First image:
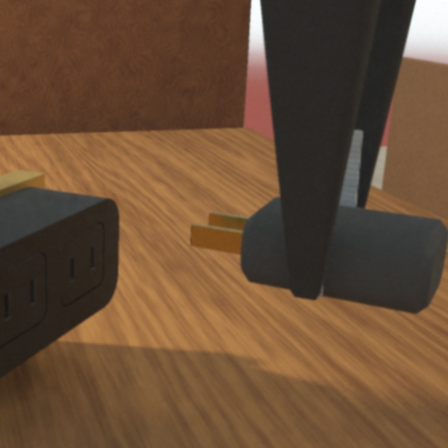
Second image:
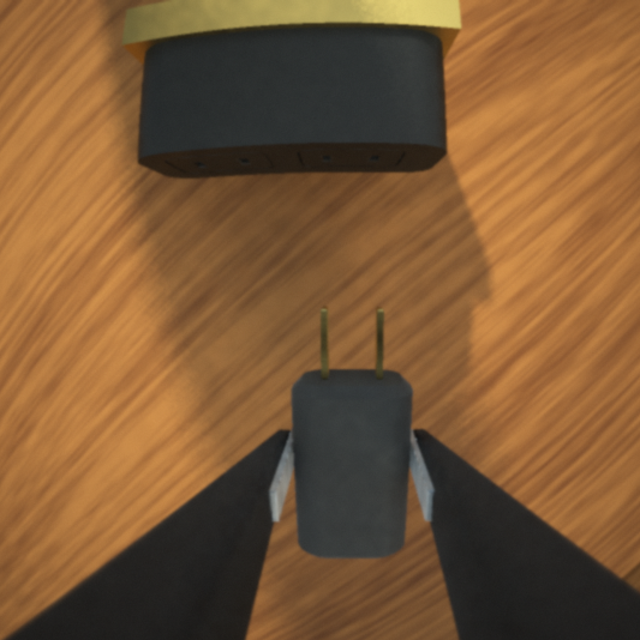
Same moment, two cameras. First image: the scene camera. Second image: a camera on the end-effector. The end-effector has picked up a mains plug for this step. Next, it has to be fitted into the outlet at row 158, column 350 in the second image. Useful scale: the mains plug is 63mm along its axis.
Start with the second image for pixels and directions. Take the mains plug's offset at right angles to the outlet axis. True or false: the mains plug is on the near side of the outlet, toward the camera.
True
